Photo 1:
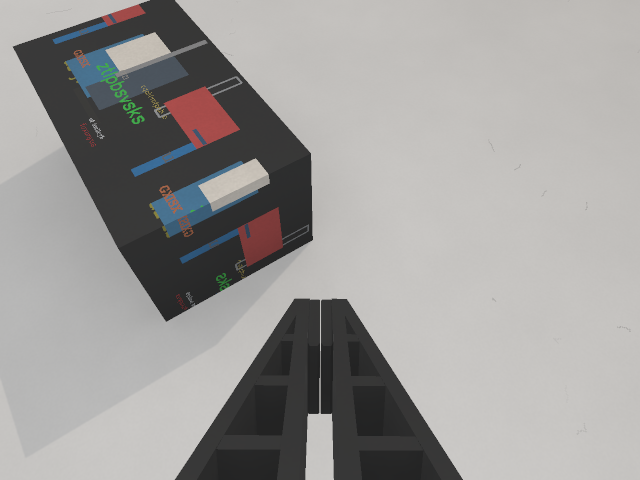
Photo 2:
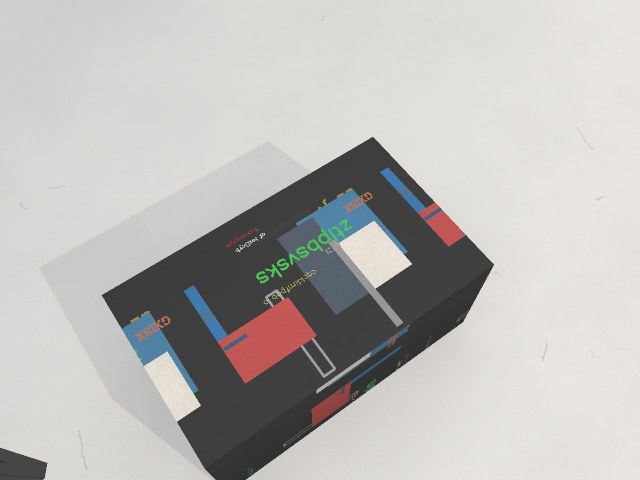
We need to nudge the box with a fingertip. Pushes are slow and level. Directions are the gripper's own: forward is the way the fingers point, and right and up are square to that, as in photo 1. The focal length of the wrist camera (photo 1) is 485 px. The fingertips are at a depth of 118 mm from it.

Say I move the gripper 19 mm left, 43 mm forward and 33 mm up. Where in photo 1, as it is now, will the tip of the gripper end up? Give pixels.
[259, 162]

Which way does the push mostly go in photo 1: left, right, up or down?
up

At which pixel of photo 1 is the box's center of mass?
[167, 146]

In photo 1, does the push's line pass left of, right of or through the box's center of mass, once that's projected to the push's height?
Right of it

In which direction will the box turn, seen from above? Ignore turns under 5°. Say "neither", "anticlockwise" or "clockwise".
anticlockwise
